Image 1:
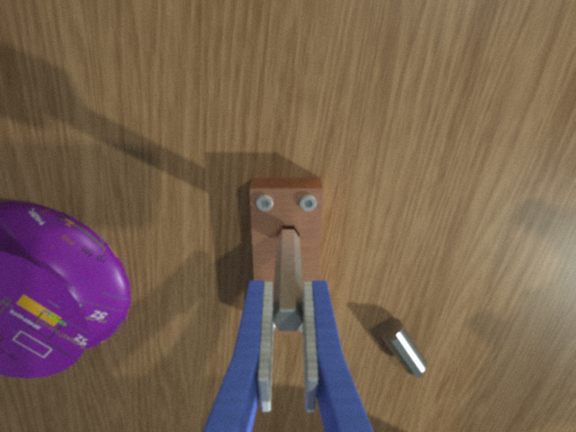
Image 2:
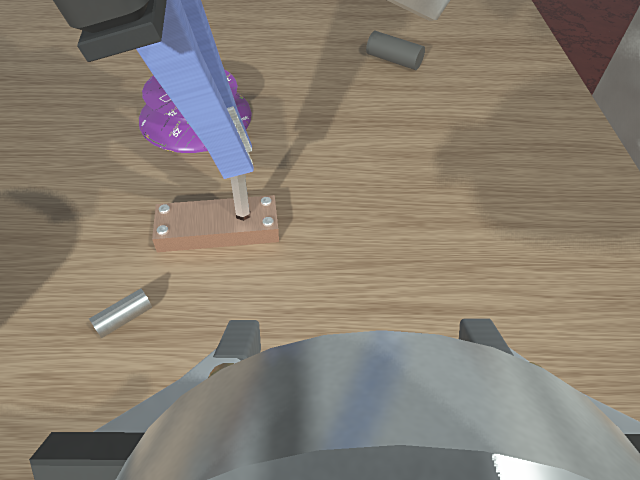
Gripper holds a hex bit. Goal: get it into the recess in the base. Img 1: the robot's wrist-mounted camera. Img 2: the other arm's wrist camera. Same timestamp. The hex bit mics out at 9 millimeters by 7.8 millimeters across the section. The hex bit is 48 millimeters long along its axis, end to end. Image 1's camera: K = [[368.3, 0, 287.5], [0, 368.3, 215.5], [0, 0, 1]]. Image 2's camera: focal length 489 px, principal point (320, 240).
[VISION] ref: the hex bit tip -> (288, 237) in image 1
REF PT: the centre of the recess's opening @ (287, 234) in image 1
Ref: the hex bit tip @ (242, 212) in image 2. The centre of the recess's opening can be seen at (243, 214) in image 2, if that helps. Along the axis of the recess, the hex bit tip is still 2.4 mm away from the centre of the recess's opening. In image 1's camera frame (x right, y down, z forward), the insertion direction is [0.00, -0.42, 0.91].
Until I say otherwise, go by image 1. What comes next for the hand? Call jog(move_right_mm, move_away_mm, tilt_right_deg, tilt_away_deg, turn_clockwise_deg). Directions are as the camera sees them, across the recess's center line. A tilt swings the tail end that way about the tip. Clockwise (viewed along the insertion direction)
jog(-0.3, -0.1, 0, 0, 0)
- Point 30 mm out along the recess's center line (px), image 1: (287, 278)
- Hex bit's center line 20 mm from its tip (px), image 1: (288, 265)
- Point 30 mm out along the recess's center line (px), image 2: (238, 177)
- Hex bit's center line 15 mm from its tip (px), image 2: (240, 194)
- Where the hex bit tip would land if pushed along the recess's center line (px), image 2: (243, 215)
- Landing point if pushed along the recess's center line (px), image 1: (288, 234)
